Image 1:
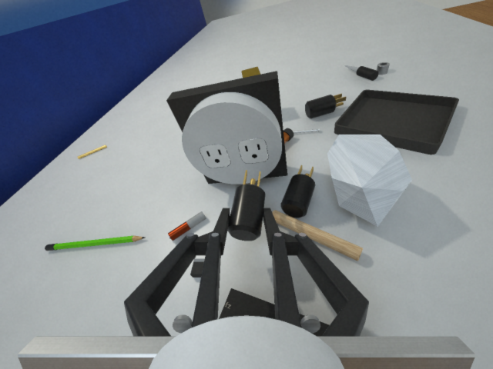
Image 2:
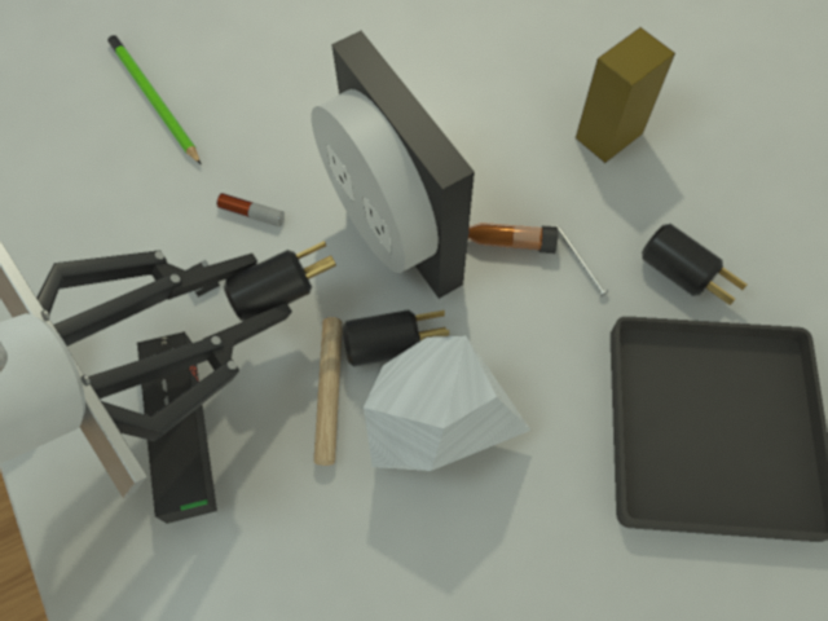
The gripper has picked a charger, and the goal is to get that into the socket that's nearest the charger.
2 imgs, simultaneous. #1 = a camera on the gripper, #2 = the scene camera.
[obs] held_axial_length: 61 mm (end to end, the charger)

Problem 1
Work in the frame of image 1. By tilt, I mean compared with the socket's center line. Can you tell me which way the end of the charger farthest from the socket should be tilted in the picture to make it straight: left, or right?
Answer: Right
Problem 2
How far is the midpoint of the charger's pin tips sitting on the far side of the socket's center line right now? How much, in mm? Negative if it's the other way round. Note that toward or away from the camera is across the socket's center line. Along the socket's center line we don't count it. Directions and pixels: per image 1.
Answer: +5.9
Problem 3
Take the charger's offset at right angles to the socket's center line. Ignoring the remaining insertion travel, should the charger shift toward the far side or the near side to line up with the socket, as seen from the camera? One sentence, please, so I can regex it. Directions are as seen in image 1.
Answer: It should shift toward the near side.
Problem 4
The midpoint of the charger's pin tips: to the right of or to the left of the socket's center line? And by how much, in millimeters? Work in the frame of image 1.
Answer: 1.3 mm right
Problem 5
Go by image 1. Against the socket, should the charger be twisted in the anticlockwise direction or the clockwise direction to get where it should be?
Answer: anticlockwise
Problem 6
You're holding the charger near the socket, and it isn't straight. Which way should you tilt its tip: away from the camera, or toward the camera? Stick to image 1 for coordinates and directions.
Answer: away
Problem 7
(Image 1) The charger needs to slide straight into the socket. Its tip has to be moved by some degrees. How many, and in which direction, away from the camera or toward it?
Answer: 8 degrees, away from the camera.
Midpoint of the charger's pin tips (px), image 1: [253, 175]
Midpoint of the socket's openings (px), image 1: [253, 151]
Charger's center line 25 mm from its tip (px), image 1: [249, 197]
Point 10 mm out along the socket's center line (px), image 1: [253, 157]
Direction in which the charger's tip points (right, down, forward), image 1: [0.15, -0.81, 0.57]
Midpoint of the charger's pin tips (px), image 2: [332, 255]
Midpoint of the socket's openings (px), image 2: [377, 225]
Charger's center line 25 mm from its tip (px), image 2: [291, 275]
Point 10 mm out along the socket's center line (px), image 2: [361, 233]
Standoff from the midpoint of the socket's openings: 29.7 mm
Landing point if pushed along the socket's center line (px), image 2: [377, 231]
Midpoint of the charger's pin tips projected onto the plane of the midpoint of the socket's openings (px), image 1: [254, 156]
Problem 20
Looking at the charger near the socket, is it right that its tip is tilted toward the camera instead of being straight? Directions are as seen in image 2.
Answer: Yes
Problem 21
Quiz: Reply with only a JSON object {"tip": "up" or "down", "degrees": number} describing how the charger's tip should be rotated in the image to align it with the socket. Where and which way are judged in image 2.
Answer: {"tip": "up", "degrees": 2}
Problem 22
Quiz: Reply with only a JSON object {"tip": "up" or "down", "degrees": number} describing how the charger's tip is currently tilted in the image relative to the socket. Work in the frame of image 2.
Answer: {"tip": "down", "degrees": 2}
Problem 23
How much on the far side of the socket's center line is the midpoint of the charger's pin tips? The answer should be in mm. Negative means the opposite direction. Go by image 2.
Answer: +5.3
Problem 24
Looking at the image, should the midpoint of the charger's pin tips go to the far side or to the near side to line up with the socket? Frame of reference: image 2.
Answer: Near side
